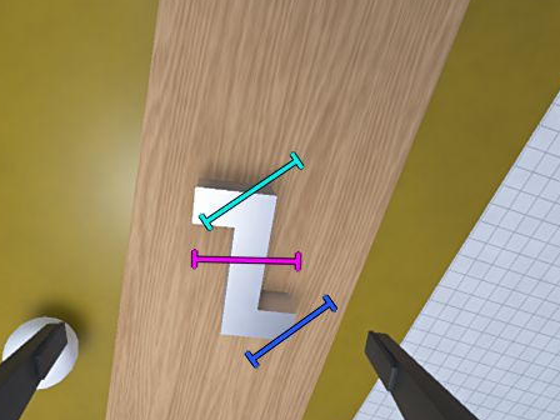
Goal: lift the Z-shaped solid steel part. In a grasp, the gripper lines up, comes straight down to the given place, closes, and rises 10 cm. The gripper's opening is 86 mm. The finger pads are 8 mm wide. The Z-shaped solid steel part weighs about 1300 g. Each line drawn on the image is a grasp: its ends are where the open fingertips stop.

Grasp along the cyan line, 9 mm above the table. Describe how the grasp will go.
It swings in the fingers, since they grip too far from its center of mass.
